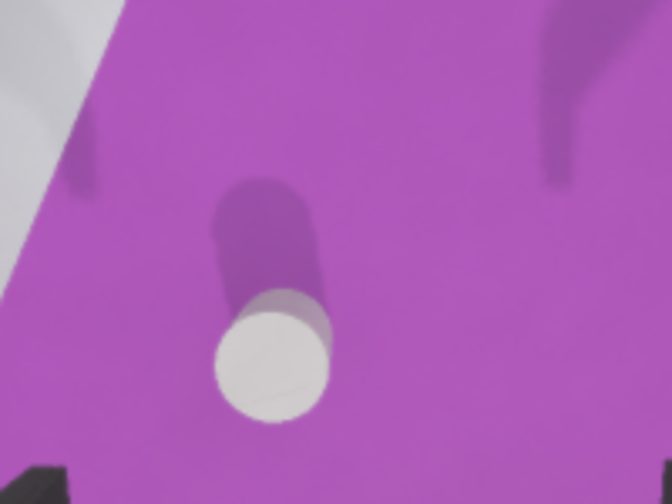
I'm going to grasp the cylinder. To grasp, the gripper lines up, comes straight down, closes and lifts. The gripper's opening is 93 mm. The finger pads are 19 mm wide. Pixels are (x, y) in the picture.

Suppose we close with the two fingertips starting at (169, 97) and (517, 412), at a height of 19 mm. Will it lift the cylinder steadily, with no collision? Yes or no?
No
